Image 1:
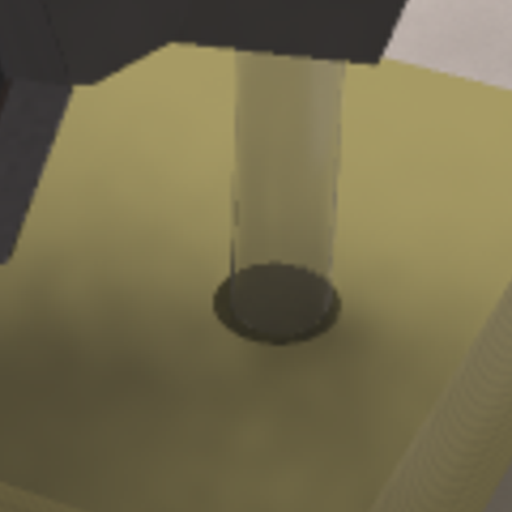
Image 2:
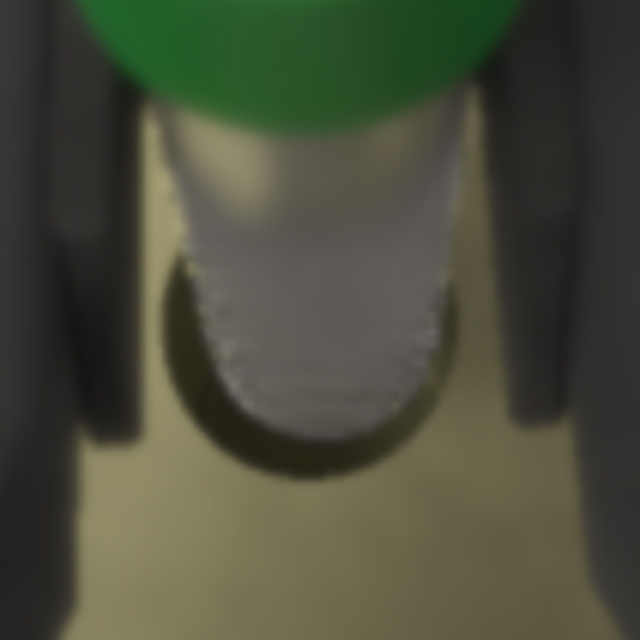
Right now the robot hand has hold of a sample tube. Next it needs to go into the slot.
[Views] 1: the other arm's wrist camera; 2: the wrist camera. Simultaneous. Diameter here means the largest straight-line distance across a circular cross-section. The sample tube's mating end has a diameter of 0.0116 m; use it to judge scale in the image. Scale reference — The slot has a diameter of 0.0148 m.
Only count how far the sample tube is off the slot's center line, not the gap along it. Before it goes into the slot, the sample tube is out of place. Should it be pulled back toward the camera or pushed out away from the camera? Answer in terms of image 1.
Pushed out

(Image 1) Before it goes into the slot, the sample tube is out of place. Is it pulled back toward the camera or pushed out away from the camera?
Pulled back

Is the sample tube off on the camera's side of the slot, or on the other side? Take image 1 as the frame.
the camera's side
